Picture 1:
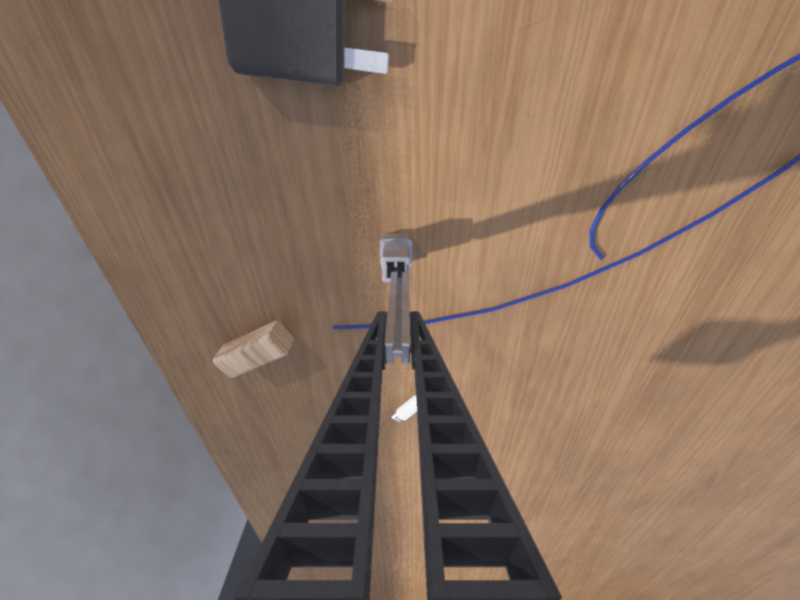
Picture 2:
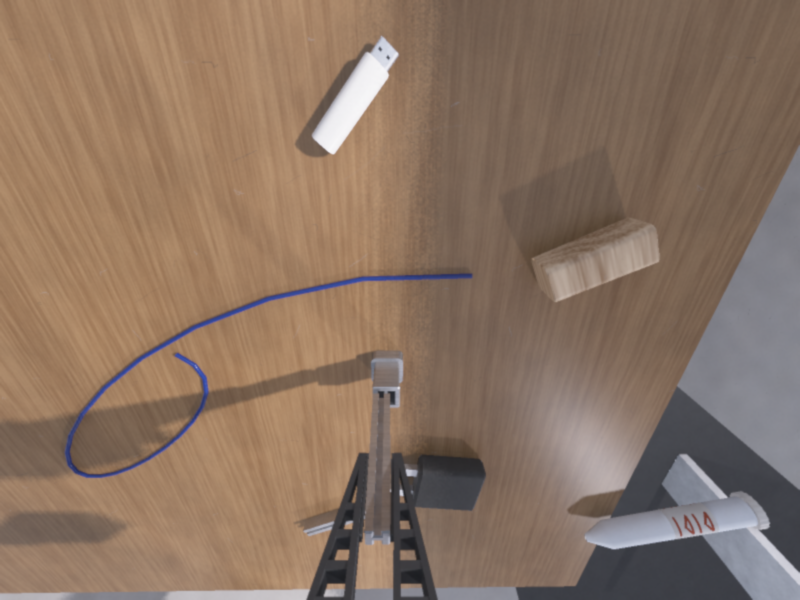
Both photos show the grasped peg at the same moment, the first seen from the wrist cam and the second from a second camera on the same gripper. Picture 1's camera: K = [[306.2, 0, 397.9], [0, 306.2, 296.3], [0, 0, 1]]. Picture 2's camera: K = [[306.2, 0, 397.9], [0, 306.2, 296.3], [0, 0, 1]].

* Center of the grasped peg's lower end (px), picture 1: (399, 279)
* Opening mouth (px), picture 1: (395, 270)
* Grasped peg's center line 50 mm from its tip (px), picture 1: (398, 341)
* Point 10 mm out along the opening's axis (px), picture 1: (395, 280)
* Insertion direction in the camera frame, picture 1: [0.00, -0.52, 0.85]
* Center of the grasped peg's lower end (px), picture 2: (381, 398)
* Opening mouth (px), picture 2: (386, 397)
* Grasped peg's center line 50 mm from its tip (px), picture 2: (378, 515)
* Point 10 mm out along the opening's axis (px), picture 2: (385, 413)
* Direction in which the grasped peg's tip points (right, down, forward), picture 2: [-0.02, -0.48, 0.87]
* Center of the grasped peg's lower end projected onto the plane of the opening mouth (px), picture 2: (382, 393)
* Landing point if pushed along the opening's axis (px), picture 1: (399, 275)

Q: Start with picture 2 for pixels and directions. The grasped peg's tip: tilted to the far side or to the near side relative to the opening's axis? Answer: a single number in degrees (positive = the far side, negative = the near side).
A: -3

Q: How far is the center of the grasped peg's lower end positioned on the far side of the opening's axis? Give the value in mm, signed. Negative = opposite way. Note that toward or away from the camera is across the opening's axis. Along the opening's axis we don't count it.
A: -3

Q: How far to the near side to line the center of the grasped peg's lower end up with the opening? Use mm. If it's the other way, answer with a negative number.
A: -3

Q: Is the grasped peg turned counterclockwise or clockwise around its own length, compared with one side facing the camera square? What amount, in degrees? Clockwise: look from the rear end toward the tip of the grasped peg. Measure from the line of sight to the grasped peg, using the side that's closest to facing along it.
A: Counterclockwise, 2 degrees

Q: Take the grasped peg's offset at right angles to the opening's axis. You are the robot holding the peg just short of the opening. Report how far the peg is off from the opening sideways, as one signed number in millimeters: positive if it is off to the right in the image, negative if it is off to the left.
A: -2 mm

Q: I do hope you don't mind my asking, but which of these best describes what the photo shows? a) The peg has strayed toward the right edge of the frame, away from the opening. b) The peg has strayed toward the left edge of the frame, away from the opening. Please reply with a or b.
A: b
